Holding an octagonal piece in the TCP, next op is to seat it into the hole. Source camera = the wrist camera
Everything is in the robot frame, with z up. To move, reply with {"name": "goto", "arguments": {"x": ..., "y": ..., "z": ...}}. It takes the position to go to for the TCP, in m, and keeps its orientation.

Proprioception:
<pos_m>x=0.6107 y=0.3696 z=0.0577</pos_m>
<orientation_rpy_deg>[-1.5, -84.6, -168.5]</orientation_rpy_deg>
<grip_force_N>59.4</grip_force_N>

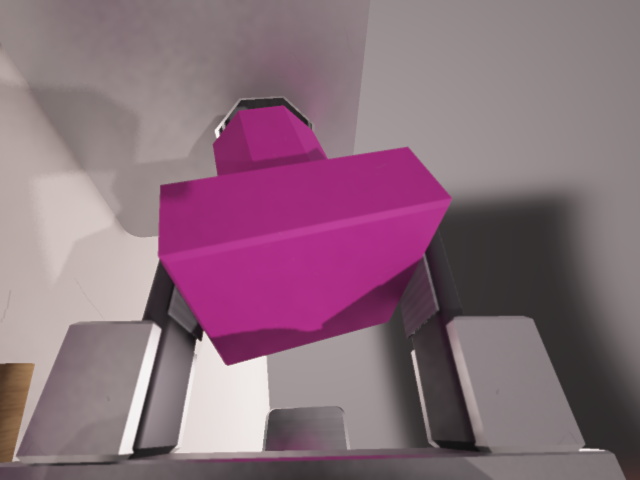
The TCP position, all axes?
x=0.6107 y=0.3696 z=0.0577

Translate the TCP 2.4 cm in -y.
{"name": "goto", "arguments": {"x": 0.6107, "y": 0.3456, "z": 0.0577}}
